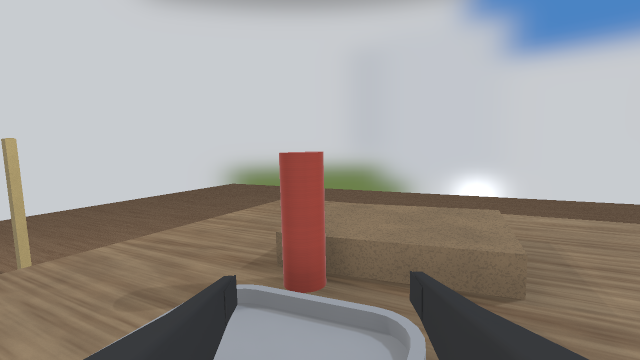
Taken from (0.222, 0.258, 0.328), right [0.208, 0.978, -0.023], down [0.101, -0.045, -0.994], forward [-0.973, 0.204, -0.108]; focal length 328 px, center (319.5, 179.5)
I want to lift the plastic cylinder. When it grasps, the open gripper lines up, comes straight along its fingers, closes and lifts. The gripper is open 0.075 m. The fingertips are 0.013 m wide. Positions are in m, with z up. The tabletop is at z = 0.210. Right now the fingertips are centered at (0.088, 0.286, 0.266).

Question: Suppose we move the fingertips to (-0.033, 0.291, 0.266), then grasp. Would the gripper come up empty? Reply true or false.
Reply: true

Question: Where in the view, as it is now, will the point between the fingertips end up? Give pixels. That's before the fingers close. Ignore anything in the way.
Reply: (295, 222)

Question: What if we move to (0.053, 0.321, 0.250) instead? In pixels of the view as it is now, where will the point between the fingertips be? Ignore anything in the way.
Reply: (369, 282)

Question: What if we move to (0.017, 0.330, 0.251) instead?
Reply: (364, 256)

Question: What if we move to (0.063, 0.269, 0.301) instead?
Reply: (276, 199)

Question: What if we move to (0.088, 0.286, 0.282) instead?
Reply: (322, 251)
